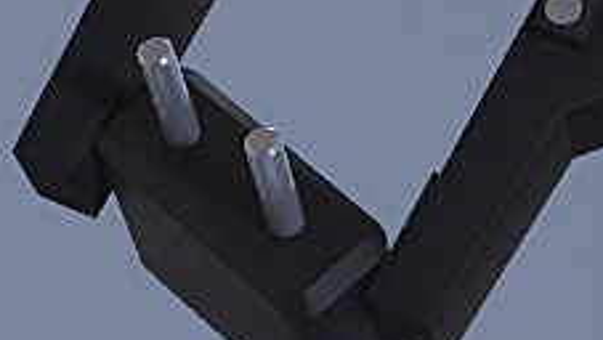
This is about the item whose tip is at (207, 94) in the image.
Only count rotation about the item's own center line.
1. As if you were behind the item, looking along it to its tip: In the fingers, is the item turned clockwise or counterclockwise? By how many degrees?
18 deg counterclockwise
